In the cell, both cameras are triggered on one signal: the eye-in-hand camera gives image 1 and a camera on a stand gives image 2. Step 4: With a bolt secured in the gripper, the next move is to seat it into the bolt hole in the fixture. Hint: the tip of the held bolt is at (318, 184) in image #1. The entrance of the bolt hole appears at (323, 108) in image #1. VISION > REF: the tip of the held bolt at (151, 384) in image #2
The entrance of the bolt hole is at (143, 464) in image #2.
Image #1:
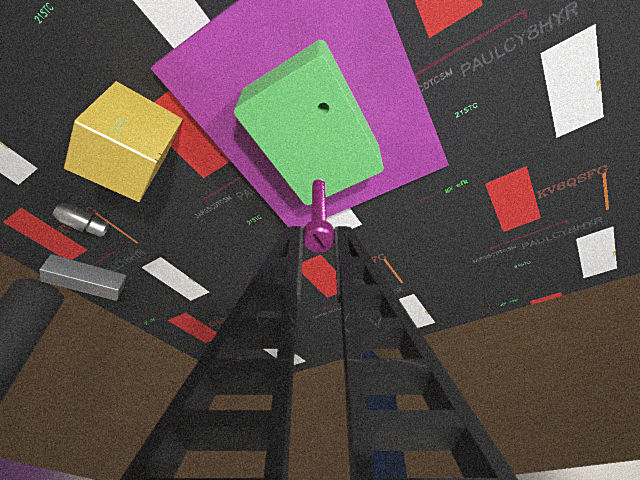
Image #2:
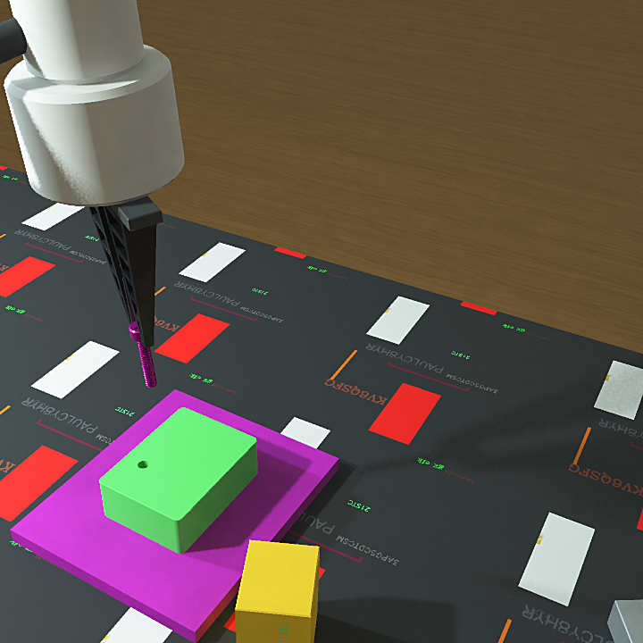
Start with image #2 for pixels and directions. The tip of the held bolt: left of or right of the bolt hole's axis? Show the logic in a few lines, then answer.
Tip at (151, 384), bolt hole at (143, 464)
Gap along the axis ≈ 55.9 mm
Pushed straight in, it lands at (159, 461)
Its miss has a component of 16.6 px right
Scale that way ≈ 1.8 px/mm
Offset = 16.6 / 1.8 = 9.2 mm
So: Right
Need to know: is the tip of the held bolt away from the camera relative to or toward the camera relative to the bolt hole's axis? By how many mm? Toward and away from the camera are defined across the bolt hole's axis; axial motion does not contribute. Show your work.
Image #2: tip at (151, 384), bolt hole at (143, 464)
Image #1: tip at (318, 184), bolt hole at (323, 108)
Let g be the gap along the axis, d the offset away from image #2's camera, and s the offset to the right in image #2
s ≈ 9.2 mm
In image #2 it looks 41.3 mm out along the axis: 0.73 g + 0.68 d - 0.01 s = 41.3
In image #1 it looks -1.9 mm across the axis (right is positive): 0.96 d - 0.29 s = -1.9
Solving: g = 56.0 mm, d = 0.8 mm
So: Away, 0.8 mm
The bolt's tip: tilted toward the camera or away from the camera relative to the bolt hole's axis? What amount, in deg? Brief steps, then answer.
Tip at (151, 384)
20 mm back along its center line: (145, 354)
If it were straight, that would be at (148, 354)
The difference has a component of 0.3 px toward the camera
At about 1.13 px/mm, that's 0.3 / 1.13 = 0.3 mm
Its rear end leans asin(0.3 / 20) = 1° that way, so its tip points away from the camera
So: Away, 1°
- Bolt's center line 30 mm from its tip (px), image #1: (318, 226)
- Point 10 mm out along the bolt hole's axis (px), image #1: (323, 117)
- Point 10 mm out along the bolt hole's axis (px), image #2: (141, 451)
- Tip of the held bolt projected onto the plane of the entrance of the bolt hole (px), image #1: (319, 124)
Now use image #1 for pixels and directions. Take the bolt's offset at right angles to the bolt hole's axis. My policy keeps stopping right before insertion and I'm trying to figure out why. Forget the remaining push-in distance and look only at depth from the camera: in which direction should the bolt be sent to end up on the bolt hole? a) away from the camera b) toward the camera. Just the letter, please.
b
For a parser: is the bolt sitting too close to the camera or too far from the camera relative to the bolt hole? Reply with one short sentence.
It is too far from the camera.
